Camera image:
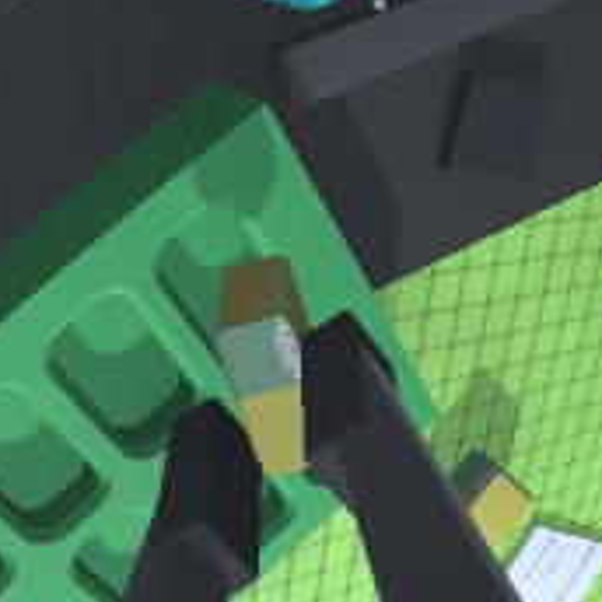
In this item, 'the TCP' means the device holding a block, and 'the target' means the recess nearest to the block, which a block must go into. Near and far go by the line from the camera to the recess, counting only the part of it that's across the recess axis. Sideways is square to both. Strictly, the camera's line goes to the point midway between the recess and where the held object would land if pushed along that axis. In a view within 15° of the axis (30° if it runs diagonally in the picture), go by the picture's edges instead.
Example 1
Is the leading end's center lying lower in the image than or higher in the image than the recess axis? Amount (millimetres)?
lower, 1.0 mm

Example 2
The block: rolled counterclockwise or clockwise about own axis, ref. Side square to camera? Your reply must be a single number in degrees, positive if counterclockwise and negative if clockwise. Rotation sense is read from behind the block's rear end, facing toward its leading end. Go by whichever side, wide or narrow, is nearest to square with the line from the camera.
18

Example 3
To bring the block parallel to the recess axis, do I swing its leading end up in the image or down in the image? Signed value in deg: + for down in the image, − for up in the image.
20

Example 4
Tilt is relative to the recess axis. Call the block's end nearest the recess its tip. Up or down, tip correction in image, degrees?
Down 20°

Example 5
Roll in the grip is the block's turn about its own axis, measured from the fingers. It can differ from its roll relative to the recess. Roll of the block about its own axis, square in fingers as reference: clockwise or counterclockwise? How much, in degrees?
clockwise, 19°

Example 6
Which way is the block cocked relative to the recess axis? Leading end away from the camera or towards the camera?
away

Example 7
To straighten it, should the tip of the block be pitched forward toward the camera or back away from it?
The tip should be pitched forward toward the camera.

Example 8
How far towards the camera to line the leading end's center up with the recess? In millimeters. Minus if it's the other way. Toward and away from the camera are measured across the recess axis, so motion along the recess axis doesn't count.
4.5

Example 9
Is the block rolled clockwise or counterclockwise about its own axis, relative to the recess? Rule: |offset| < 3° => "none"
clockwise

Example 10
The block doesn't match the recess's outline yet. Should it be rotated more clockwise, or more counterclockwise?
It should be rotated more counterclockwise.
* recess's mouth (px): (233, 289)
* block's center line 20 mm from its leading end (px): (275, 385)
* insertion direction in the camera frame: [-0.51, -0.40, 0.76]
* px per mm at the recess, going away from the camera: 4.3
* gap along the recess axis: 11.2 mm
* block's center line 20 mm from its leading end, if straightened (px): (338, 379)
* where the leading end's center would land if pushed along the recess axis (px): (245, 305)
